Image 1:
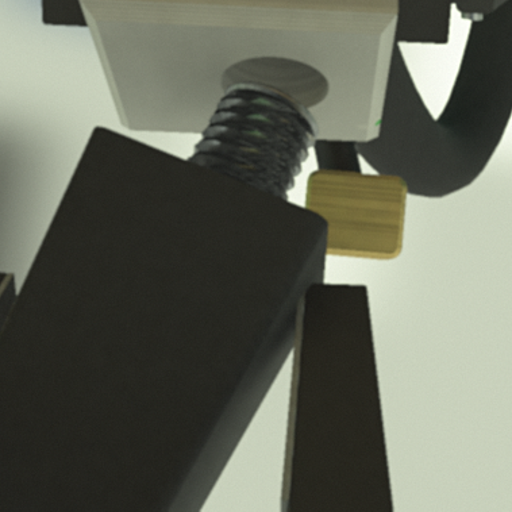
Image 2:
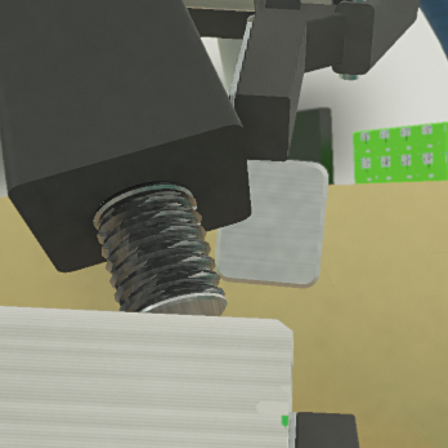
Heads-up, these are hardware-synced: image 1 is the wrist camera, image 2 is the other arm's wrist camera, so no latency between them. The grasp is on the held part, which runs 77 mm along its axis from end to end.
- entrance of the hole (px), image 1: (274, 85)
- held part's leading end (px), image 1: (273, 110)
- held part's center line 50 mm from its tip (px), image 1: (114, 418)
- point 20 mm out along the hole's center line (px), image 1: (266, 205)
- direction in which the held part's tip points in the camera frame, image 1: [0.38, -0.83, 0.41]
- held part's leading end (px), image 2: (177, 320)
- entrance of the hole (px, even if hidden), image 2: (174, 349)
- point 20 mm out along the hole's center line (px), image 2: (186, 222)
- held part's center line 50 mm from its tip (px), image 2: (93, 41)
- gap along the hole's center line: 4 mm
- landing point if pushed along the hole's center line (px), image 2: (174, 350)
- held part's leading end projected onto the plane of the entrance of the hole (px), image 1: (275, 85)

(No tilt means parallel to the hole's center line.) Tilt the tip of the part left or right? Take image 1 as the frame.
Left
